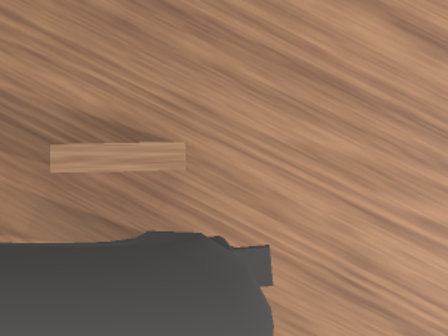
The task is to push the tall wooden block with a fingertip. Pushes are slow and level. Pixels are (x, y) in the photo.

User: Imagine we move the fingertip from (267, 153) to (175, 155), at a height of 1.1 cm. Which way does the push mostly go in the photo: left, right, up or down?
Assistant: left

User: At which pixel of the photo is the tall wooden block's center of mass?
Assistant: (121, 157)

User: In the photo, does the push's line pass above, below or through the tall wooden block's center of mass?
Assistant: Through it

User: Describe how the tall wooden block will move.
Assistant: It slides along with almost no turn.
